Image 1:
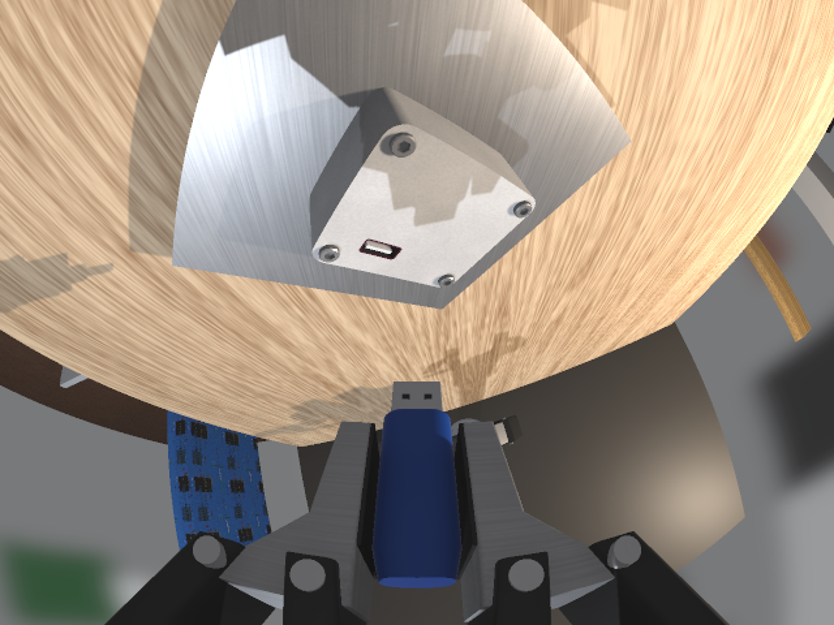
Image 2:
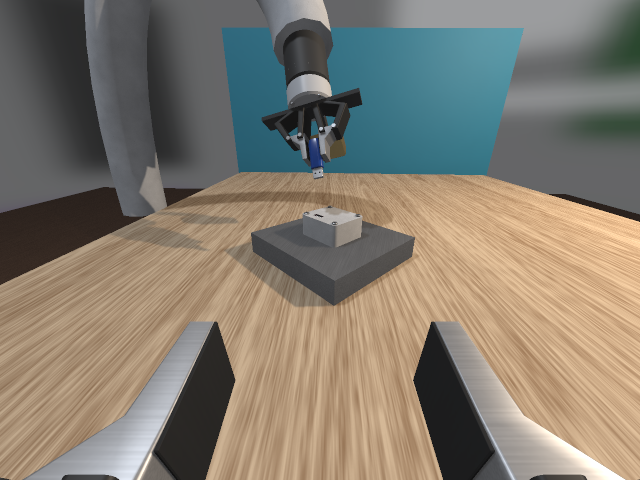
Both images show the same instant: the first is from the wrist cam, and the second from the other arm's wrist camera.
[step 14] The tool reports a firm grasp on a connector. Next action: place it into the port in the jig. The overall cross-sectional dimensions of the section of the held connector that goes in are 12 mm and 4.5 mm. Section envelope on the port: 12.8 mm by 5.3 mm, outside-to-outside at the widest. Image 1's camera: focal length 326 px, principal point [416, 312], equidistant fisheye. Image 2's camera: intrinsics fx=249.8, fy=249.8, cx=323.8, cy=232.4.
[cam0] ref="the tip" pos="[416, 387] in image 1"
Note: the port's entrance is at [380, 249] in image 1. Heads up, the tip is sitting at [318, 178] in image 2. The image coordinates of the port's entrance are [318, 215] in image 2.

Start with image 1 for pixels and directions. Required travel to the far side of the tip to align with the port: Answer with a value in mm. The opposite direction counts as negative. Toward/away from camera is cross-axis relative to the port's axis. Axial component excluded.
-0.2

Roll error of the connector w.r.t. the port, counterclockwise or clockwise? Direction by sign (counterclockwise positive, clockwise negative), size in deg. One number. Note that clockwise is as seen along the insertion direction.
32

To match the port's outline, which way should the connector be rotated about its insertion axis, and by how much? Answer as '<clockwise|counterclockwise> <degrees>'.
clockwise 32

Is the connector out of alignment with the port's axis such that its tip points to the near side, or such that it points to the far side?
far side

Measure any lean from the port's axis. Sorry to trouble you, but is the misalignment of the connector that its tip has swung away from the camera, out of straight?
Yes

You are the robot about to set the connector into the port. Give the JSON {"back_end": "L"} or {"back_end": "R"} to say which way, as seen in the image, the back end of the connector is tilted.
{"back_end": "L"}

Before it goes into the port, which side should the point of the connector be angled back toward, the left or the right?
It should be angled back toward the left.

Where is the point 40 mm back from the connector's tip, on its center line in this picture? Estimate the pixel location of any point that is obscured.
[416, 536]

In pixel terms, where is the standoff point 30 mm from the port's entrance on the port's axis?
[401, 329]

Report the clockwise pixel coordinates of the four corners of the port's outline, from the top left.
[367, 239], [400, 248], [392, 258], [359, 250]

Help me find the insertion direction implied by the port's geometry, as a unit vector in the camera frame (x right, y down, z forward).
[-0.25, -0.84, 0.48]

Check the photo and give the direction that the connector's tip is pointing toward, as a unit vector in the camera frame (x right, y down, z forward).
[0.00, -0.50, 0.86]

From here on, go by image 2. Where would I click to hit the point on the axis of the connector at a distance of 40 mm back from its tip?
[315, 147]

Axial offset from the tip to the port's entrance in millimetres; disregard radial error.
47.3 mm

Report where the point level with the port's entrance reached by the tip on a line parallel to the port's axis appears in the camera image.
[318, 215]

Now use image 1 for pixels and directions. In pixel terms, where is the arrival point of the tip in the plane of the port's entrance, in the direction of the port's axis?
[381, 250]

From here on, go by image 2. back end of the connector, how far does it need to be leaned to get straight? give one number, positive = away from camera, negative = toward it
-33°

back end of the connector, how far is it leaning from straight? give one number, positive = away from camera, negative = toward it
+33°
